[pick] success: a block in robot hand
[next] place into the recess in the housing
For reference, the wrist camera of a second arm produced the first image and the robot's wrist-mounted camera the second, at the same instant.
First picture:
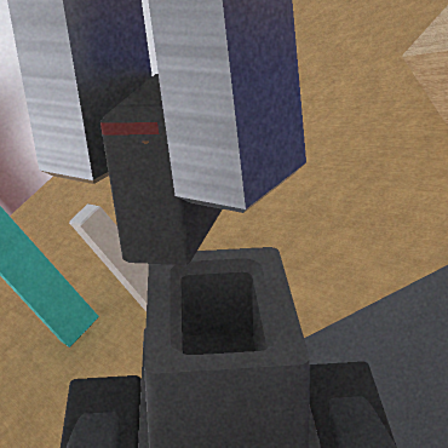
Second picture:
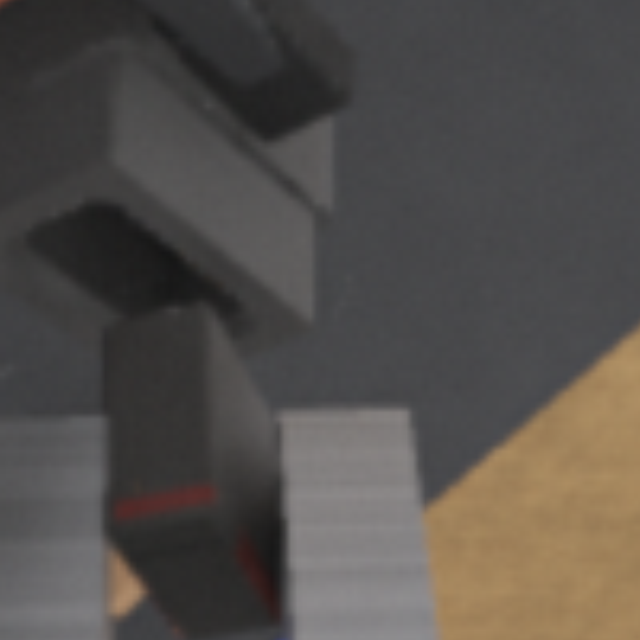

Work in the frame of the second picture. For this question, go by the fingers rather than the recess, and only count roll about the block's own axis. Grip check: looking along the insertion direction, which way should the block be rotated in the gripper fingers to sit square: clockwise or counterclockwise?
Clockwise
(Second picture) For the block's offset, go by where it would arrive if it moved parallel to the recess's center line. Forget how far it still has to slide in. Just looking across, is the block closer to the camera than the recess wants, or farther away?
closer
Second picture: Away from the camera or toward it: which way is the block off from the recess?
toward
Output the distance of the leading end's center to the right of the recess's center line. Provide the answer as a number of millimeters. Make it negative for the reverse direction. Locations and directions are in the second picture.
6.0
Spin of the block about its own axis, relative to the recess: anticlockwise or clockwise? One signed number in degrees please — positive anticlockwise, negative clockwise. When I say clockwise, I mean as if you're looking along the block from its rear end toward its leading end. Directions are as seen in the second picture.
-20
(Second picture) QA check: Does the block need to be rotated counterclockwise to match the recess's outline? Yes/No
Yes
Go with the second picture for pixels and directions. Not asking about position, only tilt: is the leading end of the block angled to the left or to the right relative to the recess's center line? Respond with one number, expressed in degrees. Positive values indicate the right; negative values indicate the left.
-4
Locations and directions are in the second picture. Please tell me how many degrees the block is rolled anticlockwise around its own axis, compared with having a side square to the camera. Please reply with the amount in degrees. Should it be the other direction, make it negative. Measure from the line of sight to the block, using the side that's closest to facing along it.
18
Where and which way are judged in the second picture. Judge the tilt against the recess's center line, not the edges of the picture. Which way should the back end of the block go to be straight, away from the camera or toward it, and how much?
Away from the camera, 3 degrees.
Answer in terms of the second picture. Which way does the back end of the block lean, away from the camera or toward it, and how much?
Toward the camera, 3 degrees.
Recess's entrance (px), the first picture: (219, 301)
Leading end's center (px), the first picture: (179, 231)
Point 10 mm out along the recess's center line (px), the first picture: (218, 237)
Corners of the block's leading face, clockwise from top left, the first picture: (173, 202), (224, 203), (186, 265), (128, 262)
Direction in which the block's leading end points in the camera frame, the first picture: [0.11, 0.95, 0.28]
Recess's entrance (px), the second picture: (132, 287)
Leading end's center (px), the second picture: (192, 372)
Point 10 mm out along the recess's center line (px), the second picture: (124, 377)
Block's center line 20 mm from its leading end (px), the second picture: (196, 574)
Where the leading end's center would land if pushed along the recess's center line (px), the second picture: (197, 284)
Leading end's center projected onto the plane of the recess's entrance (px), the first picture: (182, 292)
